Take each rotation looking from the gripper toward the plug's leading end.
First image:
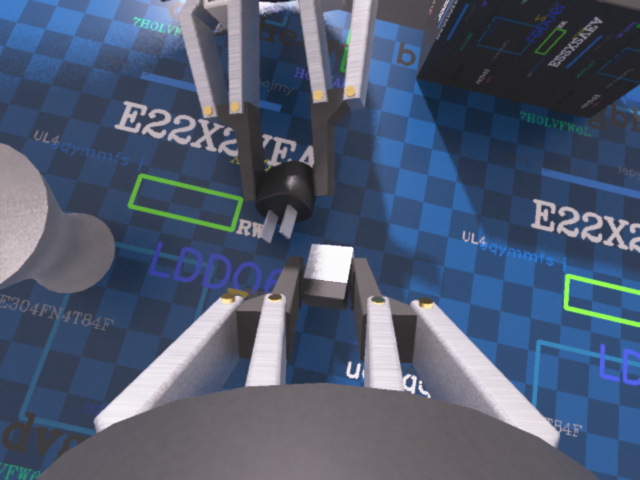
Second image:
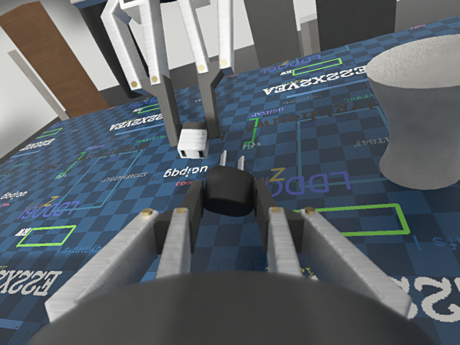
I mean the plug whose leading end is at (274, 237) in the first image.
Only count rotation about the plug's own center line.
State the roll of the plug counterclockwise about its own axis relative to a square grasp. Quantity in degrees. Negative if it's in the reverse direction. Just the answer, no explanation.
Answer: -22
